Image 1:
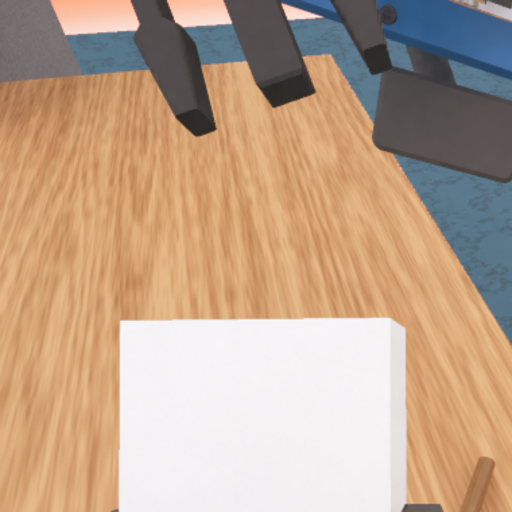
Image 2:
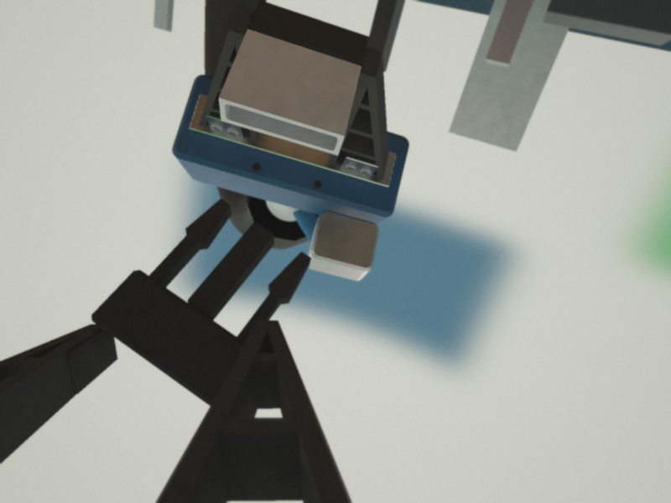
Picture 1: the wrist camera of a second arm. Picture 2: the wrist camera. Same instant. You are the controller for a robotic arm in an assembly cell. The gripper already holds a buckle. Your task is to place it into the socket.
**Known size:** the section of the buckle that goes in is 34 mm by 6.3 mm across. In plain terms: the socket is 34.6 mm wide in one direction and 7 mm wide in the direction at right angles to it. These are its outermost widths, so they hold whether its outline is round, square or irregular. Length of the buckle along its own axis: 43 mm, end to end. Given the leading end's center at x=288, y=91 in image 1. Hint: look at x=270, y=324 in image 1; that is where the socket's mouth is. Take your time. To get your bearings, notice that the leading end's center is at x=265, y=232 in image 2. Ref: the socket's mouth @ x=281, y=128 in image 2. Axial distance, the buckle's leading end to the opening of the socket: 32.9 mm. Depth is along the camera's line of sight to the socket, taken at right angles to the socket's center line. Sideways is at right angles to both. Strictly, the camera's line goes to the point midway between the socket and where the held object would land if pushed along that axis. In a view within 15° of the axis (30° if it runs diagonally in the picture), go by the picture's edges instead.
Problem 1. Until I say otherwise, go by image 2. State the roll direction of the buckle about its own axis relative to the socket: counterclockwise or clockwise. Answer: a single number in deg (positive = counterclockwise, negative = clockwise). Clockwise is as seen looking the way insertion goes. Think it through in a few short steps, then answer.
Across its leading end, its midline runs from x=221, y=203 to x=310, y=262
Matched to the socket, that would run from x=221, y=201 to x=309, y=263
So it's rolled about 4° counterclockwise
=> 4
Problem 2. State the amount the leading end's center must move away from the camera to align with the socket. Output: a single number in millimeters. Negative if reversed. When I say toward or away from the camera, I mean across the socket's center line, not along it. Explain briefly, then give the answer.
Image 2: leading end at x=265, y=232, socket at x=281, y=128
Image 1: leading end at x=288, y=91, socket at x=270, y=324
Let g be the gap along the axis, d the offset away from image 2's camera, and s the offset to the right in image 2
s ≈ 4.5 mm
In image 2 it looks 28.1 mm out along the axis: 0.8 g + 0.6 d - 0.01 s = 28.1
In image 1 it looks 33.3 mm out along the axis: 0.99 g + 0.12 d + 0.07 s = 33.3
Solving: g = 33.0 mm, d = 3.0 mm
=> -3.0
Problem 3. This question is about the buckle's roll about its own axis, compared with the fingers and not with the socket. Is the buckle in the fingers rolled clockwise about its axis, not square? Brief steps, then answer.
Across its leading end, its midline runs from x=221, y=203 to x=310, y=262
Square in the fingers, that would run from x=223, y=209 to x=310, y=257
So it's rolled about 12° clockwise
=> Yes
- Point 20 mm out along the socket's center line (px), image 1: x=270, y=190
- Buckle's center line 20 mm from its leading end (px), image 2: x=219, y=288
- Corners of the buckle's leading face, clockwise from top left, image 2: x=220, y=197, x=311, y=257, x=309, y=265, x=222, y=208
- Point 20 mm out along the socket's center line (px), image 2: x=263, y=183
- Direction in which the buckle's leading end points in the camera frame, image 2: [0.53, -0.75, 0.40]
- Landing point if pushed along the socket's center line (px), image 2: x=293, y=139
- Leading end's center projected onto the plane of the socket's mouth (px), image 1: x=288, y=320
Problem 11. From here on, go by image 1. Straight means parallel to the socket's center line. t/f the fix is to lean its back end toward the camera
true
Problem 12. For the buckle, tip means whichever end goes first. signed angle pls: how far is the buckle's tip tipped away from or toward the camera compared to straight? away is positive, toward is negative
-9°
